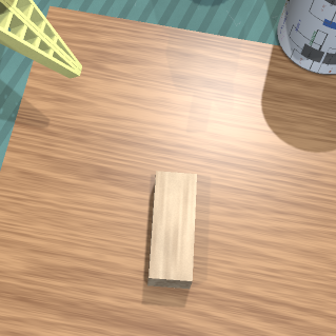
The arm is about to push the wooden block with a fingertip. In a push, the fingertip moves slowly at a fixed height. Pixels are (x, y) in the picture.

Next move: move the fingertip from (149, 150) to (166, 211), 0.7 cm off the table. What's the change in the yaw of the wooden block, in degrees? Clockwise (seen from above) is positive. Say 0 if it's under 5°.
0
